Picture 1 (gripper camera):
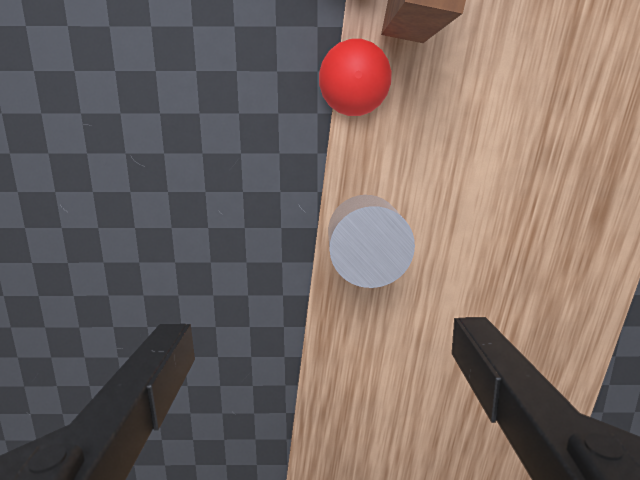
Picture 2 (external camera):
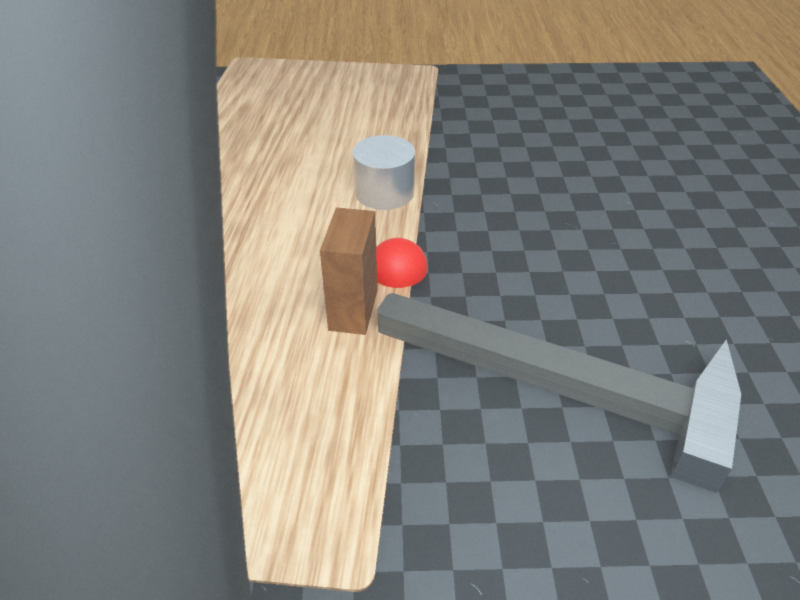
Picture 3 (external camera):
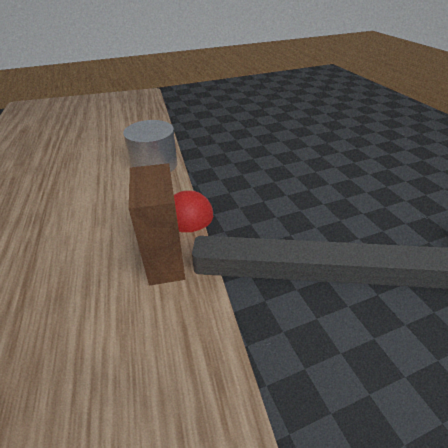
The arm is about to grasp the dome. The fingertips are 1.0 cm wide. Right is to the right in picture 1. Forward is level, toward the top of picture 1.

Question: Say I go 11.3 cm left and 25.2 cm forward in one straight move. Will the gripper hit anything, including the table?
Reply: No.
